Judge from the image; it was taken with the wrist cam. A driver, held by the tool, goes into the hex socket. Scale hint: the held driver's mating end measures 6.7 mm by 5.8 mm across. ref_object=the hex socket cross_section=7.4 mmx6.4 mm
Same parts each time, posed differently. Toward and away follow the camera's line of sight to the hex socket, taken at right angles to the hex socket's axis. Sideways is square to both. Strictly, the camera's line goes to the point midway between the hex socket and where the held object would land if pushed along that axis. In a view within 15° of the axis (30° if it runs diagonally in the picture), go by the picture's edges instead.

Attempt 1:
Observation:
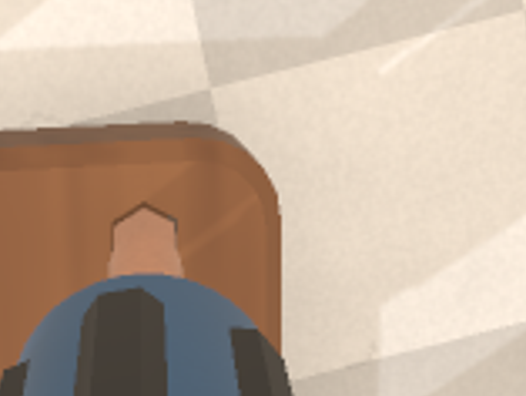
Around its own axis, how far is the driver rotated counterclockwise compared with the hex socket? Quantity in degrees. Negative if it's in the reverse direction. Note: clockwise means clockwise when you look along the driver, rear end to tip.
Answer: 0
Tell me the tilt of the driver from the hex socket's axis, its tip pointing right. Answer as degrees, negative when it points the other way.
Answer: 6
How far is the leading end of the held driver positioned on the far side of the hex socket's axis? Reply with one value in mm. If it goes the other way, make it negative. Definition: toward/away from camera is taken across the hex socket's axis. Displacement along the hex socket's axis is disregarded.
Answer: 0.0
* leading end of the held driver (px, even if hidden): [145, 240]

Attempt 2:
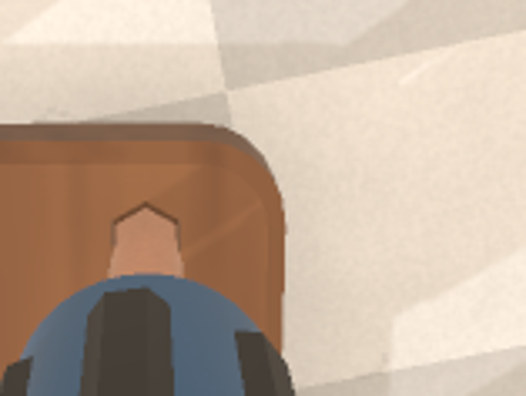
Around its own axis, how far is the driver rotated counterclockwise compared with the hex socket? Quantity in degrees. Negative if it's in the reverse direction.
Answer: 0
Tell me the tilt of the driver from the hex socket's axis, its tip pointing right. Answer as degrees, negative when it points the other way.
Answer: 0
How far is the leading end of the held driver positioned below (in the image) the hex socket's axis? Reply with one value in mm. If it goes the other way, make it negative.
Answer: 0.0
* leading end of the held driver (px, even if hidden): [145, 240]

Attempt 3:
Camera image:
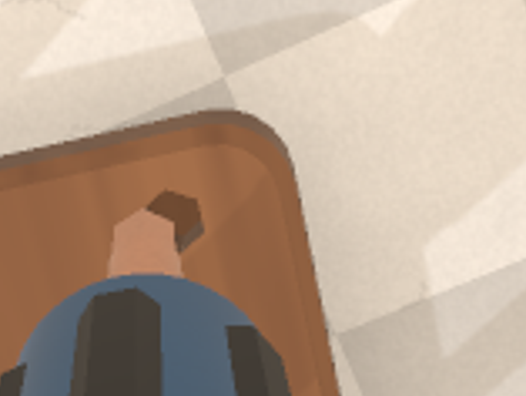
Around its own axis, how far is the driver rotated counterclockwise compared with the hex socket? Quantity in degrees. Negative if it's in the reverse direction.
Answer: -10
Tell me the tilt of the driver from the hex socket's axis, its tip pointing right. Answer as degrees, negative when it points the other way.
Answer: -4
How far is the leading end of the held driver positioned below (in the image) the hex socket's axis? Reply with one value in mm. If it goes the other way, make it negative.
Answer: -3.0
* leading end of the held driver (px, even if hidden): [144, 240]

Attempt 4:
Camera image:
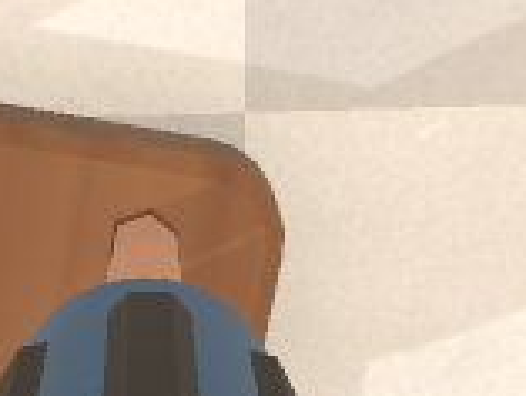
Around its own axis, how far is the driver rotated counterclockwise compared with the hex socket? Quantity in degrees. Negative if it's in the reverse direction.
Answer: 0
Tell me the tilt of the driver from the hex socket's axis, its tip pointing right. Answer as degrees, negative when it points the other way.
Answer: 0
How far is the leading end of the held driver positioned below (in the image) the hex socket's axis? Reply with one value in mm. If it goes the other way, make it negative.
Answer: 0.1
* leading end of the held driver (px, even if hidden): [144, 246]

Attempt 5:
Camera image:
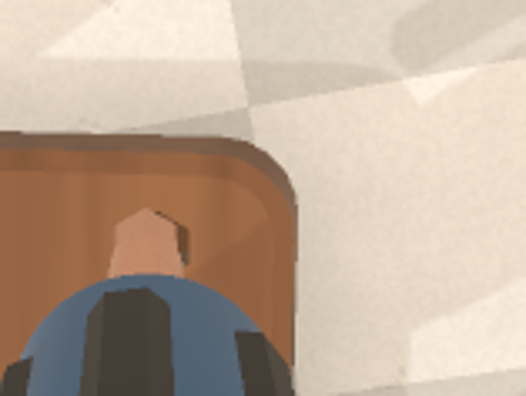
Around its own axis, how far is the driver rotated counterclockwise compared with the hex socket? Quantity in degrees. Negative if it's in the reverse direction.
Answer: 0
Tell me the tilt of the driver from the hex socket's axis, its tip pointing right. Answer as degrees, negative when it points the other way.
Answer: -7
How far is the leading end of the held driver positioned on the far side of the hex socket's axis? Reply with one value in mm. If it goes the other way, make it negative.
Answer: -2.3
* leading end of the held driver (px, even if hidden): [145, 240]

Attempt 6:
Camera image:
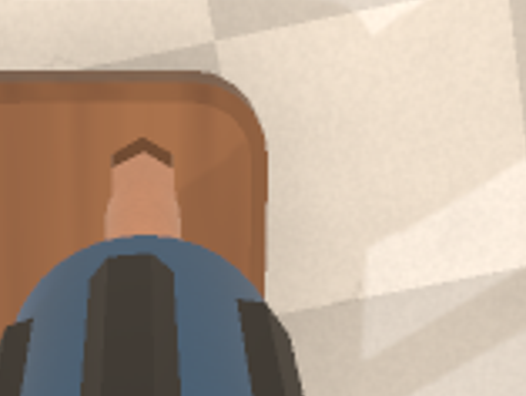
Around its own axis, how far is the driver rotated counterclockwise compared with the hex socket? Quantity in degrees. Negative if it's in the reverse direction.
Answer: -2
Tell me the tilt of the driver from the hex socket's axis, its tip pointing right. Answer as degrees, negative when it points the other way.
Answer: 0
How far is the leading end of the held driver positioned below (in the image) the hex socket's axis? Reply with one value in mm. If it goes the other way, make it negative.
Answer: -3.1
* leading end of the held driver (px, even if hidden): [142, 184]

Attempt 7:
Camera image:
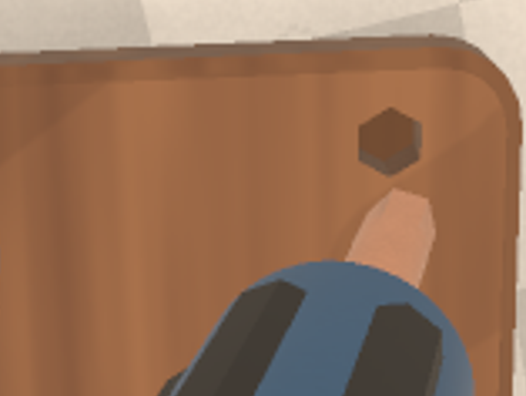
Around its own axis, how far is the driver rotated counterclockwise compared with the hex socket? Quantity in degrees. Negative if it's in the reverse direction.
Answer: 13
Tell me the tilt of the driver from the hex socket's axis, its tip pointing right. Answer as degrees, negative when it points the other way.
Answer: 11
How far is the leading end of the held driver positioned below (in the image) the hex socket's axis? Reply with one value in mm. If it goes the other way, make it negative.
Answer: 4.0
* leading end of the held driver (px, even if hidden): [402, 221]

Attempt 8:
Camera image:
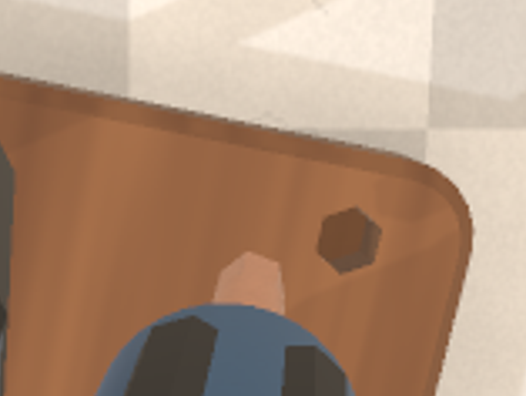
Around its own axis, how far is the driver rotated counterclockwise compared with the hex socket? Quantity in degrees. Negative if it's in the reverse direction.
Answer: 21
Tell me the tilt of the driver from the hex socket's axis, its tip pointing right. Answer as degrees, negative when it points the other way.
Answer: 10
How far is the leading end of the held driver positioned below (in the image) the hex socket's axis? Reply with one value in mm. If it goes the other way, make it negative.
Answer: 2.2
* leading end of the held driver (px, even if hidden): [252, 283]
